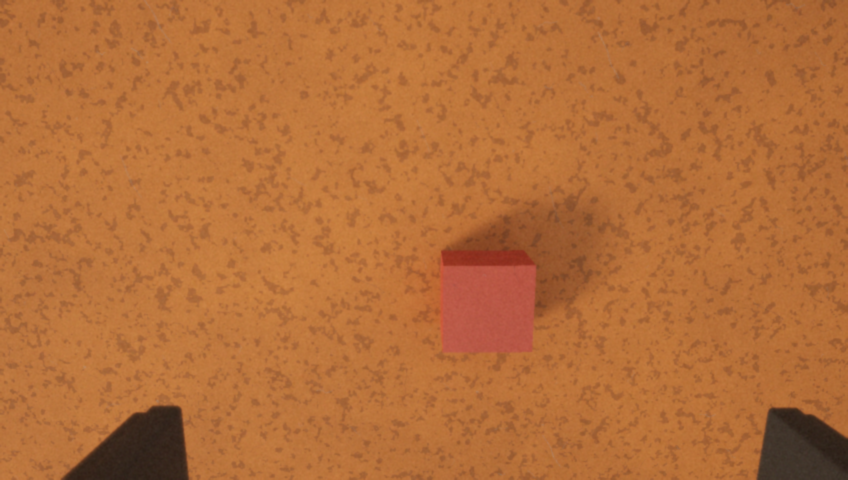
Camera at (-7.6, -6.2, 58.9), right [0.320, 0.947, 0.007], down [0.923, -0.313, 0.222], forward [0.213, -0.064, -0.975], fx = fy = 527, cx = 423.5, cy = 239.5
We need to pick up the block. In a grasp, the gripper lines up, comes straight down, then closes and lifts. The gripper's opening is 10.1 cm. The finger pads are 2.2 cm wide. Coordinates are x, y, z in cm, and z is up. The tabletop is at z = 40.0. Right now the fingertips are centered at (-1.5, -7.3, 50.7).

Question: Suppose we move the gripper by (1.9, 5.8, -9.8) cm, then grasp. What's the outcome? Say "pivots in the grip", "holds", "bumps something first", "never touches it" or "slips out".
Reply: bumps something first
